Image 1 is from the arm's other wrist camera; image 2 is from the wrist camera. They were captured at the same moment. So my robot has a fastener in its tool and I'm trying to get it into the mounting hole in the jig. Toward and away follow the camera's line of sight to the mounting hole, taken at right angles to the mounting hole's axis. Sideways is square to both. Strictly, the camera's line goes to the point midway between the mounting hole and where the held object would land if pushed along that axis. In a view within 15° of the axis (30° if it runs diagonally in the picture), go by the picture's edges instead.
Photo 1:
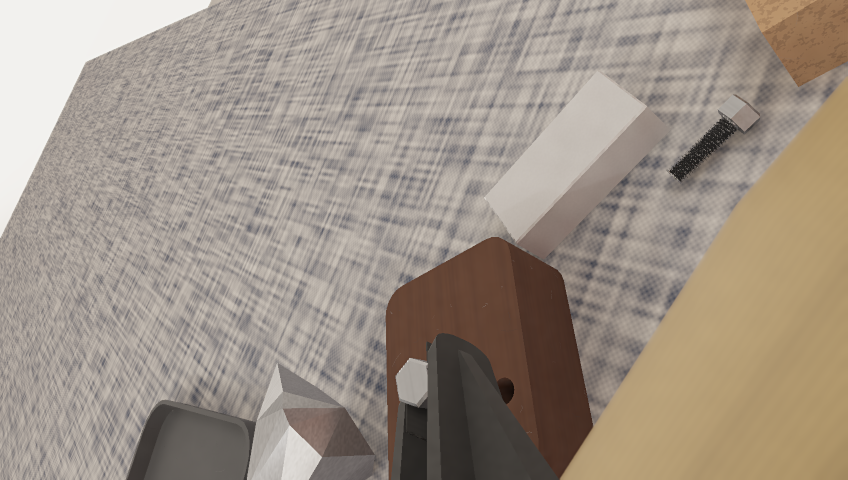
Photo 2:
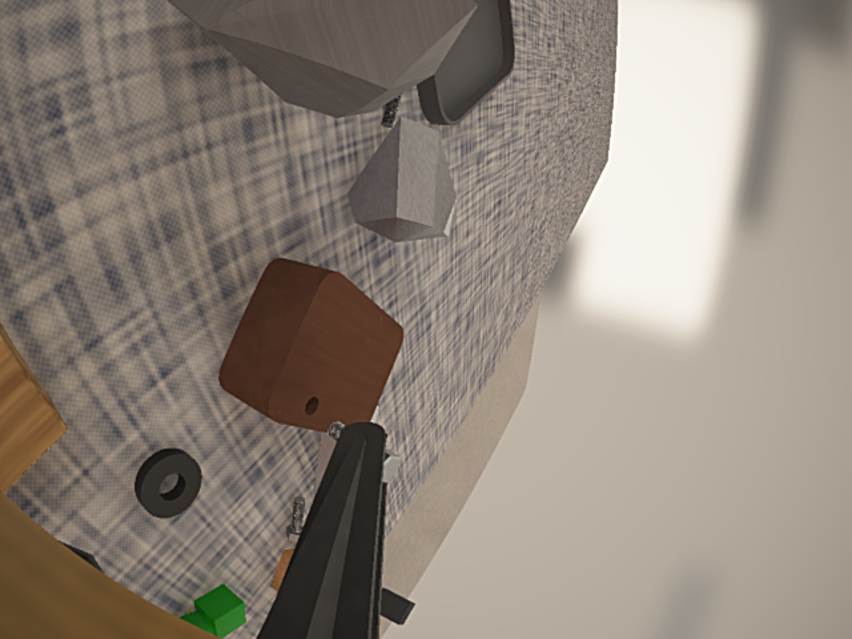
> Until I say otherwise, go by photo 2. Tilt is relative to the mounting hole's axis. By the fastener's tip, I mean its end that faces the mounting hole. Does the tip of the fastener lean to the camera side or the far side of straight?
It leans to the far side, by 9°.

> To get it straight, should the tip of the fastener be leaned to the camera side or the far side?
Lean it 9° to the camera side.

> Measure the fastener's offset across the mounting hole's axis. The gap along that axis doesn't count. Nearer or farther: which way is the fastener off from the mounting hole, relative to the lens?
Nearer

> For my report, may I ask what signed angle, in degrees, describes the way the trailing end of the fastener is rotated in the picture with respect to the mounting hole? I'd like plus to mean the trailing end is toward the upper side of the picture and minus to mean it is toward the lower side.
-9°

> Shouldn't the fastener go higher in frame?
Yes

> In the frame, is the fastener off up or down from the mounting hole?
down
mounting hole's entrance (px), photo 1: (503, 391)
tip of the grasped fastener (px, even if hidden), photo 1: (477, 390)
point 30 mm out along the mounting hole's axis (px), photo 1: (423, 365)
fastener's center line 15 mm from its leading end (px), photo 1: (443, 386)
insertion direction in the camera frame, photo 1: [0.71, 0.36, 0.61]
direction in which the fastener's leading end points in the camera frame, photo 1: [0.59, 0.26, 0.77]
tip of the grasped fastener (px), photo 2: (334, 428)
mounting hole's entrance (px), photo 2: (312, 406)
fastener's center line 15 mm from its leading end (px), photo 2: (363, 451)
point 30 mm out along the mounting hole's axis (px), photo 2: (380, 439)
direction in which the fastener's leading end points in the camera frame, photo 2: [-0.74, -0.31, 0.59]
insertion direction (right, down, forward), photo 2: [-0.87, -0.26, 0.42]
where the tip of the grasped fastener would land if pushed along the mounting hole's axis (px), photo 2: (302, 412)
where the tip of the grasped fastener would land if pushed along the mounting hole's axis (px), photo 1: (514, 402)

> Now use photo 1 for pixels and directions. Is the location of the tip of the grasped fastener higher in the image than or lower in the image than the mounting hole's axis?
lower
